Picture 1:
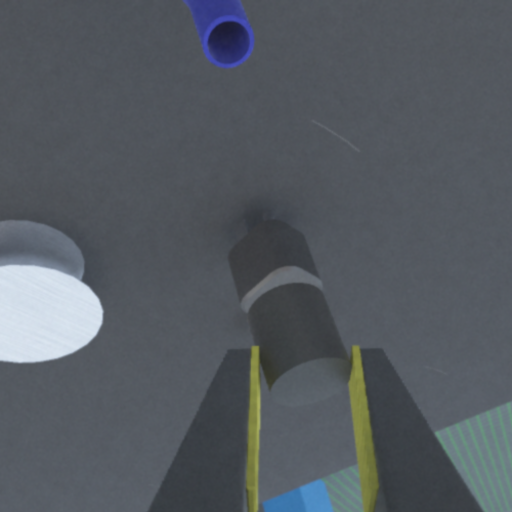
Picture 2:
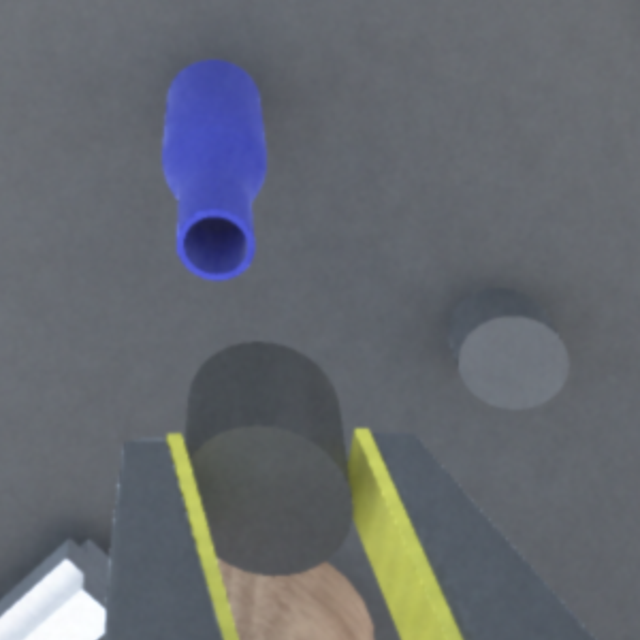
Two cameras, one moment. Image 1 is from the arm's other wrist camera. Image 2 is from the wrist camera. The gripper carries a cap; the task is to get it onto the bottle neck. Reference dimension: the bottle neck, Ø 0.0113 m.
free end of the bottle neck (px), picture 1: [228, 43]
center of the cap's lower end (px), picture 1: [285, 308]
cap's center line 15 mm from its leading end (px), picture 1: [310, 377]
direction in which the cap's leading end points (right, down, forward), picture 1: [-0.28, -0.84, 0.47]
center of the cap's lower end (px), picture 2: [263, 408]
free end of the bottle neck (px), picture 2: [215, 245]
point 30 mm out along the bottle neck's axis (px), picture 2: [217, 343]
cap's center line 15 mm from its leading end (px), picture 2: [265, 494]
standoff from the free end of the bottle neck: 64.2 mm
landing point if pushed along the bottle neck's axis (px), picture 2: [245, 173]
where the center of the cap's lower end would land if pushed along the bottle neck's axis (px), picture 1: [216, 95]

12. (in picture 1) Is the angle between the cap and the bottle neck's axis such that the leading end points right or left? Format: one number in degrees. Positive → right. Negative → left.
-1

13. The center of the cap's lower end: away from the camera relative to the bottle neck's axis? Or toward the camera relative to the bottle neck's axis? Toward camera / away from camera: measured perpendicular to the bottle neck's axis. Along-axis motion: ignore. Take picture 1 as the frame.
away

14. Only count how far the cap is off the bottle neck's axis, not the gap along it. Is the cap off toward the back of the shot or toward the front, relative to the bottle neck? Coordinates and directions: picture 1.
Toward the back
